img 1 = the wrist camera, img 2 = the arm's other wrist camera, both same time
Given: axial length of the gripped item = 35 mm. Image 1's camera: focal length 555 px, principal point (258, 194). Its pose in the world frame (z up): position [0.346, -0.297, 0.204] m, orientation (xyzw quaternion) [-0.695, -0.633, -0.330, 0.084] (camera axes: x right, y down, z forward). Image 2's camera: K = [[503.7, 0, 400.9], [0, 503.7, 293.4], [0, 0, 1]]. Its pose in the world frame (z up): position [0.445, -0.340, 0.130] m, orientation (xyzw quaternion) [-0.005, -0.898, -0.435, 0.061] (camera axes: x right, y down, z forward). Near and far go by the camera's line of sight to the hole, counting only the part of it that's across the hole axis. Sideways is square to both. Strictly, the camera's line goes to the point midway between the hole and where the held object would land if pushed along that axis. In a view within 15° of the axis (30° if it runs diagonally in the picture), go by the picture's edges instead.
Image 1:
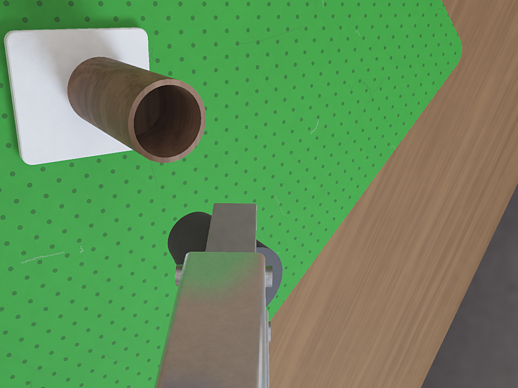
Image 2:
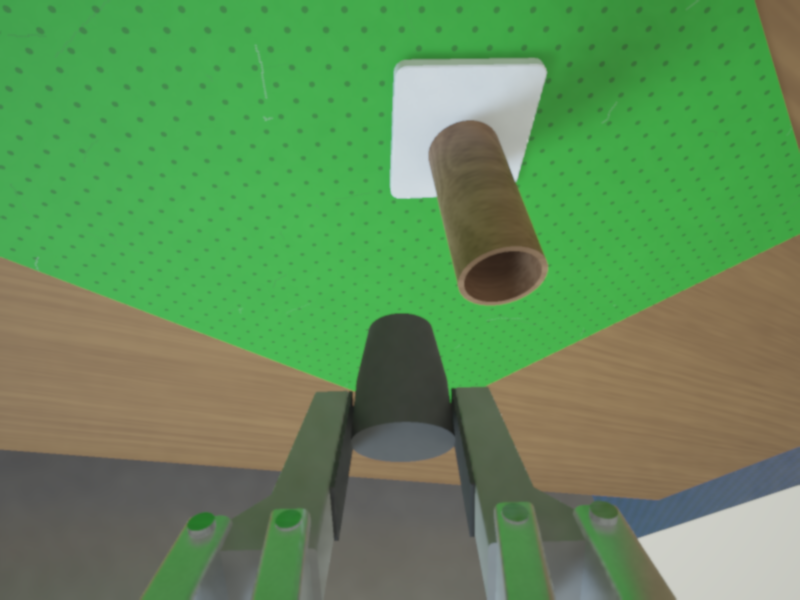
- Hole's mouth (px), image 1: (168, 121)
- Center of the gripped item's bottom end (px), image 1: (192, 236)
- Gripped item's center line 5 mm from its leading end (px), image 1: (199, 243)
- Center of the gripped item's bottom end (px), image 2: (400, 331)
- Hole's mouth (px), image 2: (502, 278)
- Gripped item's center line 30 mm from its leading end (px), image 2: (402, 426)
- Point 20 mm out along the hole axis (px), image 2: (518, 327)
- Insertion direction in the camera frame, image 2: [-0.11, -0.78, 0.61]
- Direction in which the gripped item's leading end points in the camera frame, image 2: [-0.02, -0.79, 0.61]
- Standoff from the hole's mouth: 20 mm
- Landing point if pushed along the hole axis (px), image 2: (393, 281)
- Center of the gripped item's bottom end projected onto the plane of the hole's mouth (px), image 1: (167, 217)
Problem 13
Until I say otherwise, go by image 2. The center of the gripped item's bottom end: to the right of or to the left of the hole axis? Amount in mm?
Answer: Left, 35 mm
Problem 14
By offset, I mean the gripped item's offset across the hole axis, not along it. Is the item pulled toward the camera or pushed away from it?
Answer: pulled
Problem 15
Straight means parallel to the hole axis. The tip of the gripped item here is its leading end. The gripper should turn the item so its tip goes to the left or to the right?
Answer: So the tip goes to the left.
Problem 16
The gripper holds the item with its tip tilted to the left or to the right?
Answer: The tip is tilted to the right.
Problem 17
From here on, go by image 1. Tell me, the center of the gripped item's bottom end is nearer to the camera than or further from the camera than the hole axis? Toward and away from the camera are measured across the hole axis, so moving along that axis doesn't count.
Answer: Further
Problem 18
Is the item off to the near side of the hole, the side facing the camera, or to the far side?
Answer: far
